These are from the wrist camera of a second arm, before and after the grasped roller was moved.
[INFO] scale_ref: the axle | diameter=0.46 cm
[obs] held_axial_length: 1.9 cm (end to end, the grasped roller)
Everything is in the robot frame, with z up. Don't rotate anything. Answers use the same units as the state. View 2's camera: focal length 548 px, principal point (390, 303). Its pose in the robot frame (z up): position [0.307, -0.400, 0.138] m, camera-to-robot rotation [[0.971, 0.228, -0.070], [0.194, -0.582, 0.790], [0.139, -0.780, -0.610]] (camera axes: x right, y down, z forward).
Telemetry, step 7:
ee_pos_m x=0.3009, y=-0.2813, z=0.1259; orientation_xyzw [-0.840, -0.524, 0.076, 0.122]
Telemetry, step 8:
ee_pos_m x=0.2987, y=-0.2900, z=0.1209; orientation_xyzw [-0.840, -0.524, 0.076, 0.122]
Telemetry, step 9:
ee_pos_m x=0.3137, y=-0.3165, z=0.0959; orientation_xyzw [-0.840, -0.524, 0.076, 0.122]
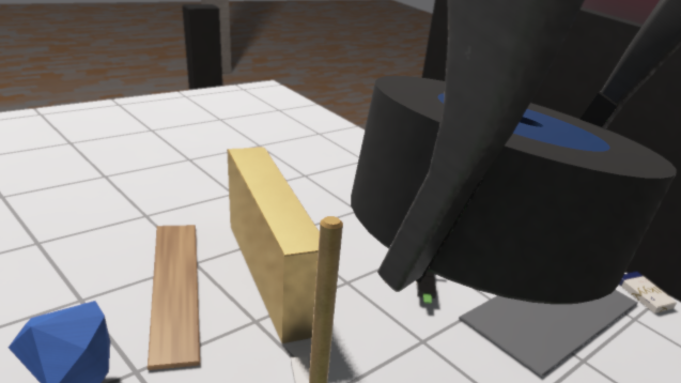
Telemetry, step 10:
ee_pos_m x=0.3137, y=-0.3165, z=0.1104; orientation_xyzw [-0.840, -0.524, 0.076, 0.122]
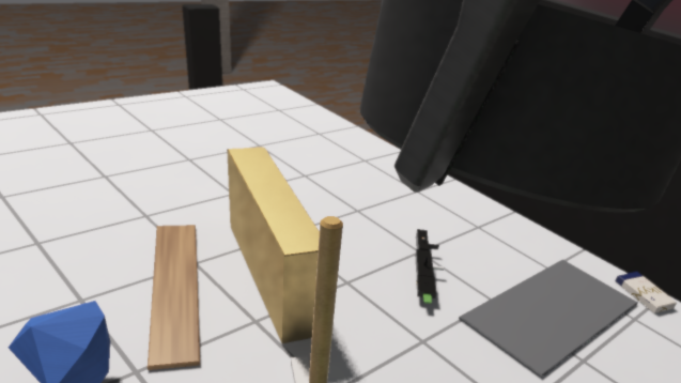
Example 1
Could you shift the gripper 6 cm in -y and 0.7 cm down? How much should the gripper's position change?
x=0.0000, y=-0.0600, z=-0.0070
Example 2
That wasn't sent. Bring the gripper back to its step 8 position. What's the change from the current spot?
x=-0.0150, y=0.0265, z=0.0105
